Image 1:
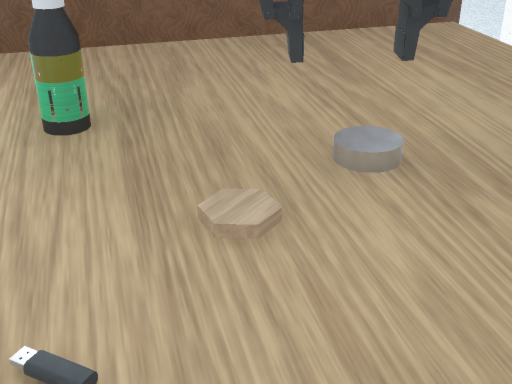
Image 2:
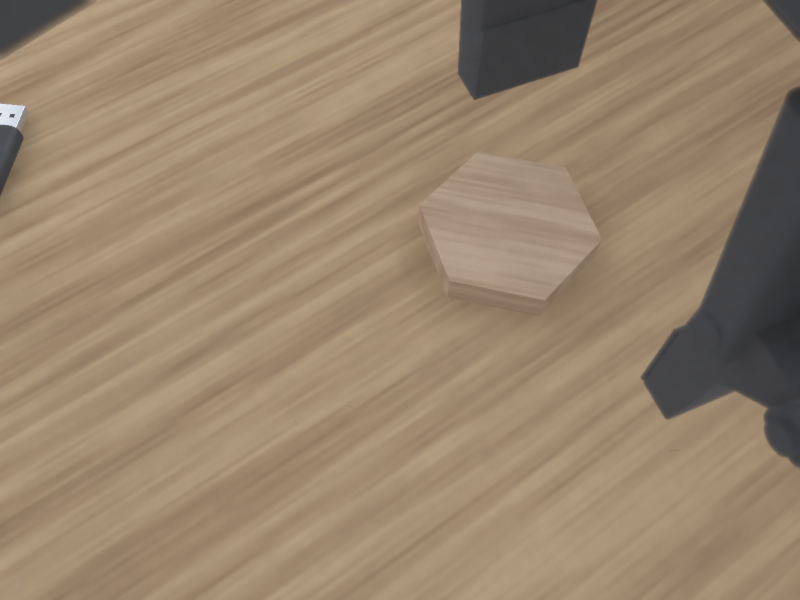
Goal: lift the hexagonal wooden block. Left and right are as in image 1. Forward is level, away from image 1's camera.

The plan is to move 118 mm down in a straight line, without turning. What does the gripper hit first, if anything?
Nothing
